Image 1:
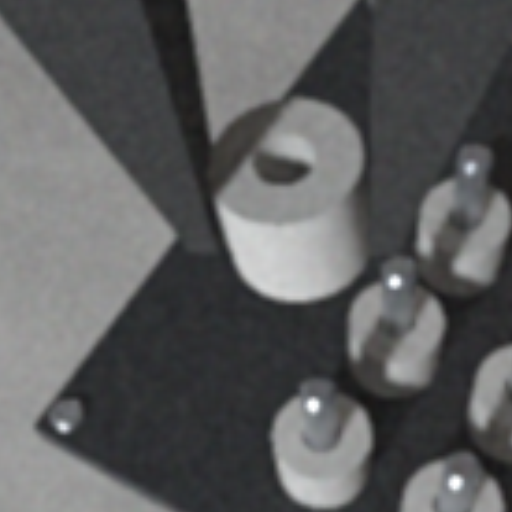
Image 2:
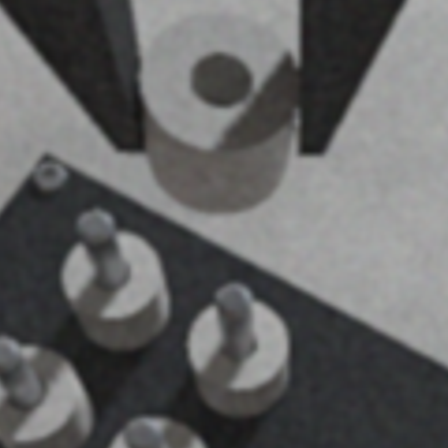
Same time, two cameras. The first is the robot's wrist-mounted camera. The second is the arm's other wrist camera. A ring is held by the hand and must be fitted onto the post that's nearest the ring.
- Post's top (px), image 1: (317, 390)
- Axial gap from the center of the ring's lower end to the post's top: 41 mm
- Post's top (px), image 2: (233, 299)
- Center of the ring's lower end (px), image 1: (303, 242)

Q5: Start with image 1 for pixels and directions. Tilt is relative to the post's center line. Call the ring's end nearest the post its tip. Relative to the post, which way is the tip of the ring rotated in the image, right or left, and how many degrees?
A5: Right, 5.4 degrees
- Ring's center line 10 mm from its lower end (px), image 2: (220, 105)
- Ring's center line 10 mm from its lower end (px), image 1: (290, 188)
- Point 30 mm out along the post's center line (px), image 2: (221, 200)
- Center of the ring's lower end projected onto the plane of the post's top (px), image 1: (316, 390)
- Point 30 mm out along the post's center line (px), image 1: (309, 290)

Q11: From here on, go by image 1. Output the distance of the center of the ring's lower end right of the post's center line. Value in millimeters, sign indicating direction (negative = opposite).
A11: 0
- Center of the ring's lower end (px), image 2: (217, 152)
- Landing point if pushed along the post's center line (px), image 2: (234, 299)

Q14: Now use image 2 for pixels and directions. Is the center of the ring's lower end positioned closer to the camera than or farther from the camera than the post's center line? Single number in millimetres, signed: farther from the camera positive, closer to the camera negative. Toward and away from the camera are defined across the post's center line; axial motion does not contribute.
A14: 0
